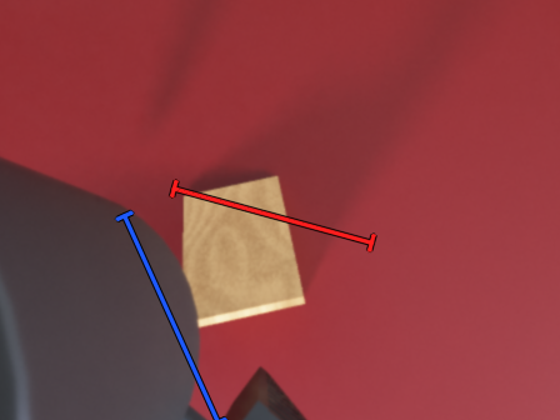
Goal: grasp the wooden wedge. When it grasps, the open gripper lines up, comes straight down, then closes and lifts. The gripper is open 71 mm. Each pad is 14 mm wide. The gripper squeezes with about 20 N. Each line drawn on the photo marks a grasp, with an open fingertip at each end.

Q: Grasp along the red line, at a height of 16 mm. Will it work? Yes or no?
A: No
